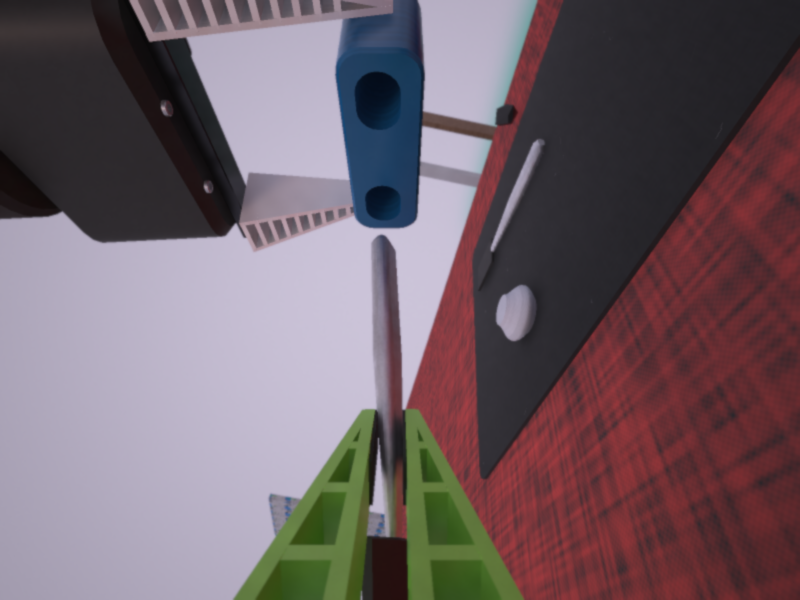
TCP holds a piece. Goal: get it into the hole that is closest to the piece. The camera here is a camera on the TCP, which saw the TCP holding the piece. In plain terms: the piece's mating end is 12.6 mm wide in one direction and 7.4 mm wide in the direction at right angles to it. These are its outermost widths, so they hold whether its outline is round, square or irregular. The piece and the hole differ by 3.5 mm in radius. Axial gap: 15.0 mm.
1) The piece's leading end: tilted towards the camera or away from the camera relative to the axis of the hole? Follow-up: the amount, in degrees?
2 deg away
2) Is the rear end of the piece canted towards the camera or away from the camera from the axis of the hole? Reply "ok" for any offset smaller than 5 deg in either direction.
ok
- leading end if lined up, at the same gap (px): [382, 232]
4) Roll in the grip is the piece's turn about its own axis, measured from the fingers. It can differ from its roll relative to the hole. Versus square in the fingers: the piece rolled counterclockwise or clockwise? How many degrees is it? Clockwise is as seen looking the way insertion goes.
24 deg counterclockwise
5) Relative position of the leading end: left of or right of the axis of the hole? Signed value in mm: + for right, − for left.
+0.5
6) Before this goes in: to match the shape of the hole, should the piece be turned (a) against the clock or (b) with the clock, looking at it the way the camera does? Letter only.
b
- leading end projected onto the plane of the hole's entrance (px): [384, 212]
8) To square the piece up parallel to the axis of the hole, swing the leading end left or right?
right
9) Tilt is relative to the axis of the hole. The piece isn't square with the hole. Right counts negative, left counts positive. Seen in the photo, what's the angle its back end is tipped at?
-3°
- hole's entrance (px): [383, 204]
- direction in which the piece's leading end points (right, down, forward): [-0.05, -0.83, 0.55]
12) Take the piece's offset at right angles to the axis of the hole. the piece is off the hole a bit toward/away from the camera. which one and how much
away, 5.0 mm
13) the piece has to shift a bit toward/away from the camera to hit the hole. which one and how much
toward, 5.0 mm
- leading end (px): [383, 240]
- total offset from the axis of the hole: 5.0 mm
